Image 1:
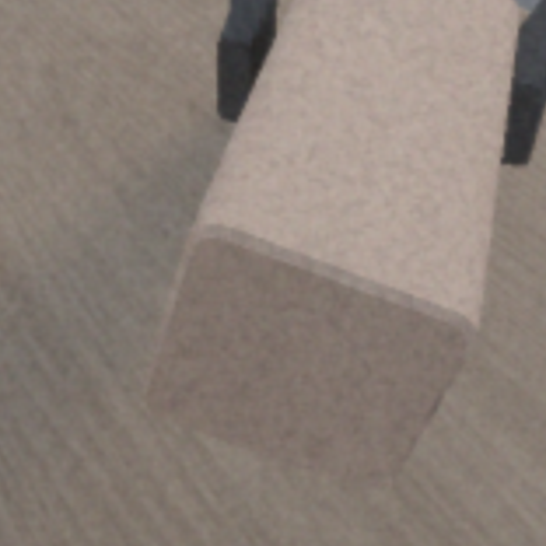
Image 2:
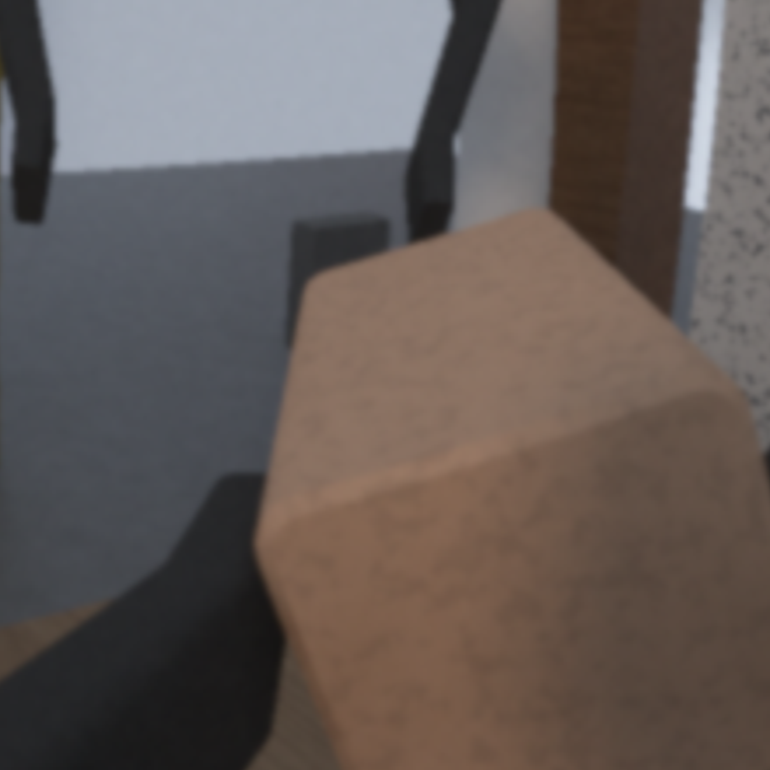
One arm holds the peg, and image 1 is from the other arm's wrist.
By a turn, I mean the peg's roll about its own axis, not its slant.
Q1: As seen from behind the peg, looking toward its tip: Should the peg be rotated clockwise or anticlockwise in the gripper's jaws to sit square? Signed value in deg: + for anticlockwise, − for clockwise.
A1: -16
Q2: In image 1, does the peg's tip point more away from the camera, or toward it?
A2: toward
